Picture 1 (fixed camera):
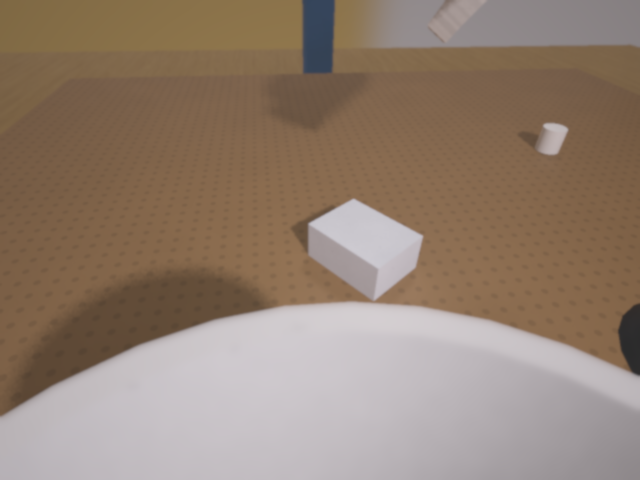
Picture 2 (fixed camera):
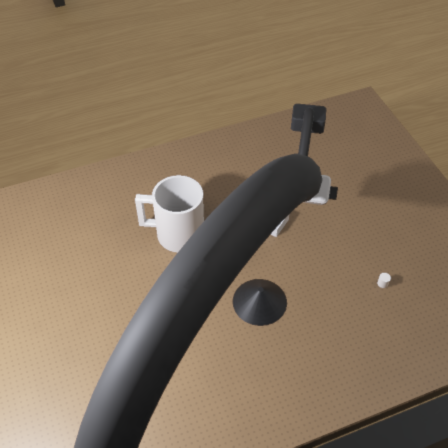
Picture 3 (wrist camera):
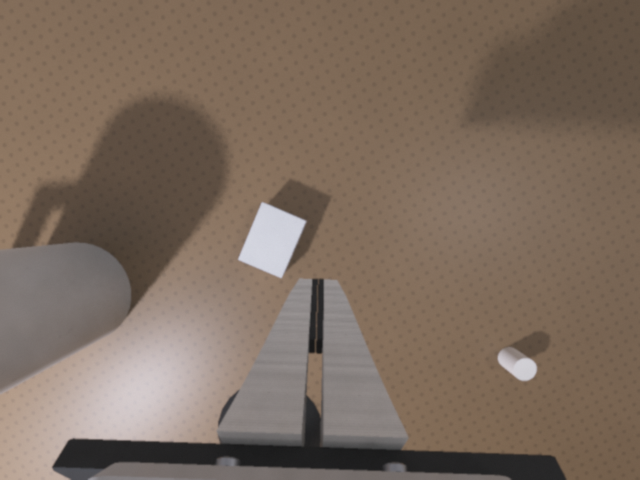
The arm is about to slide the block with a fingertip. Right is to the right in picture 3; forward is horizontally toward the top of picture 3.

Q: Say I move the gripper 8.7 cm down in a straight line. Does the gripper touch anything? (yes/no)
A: no
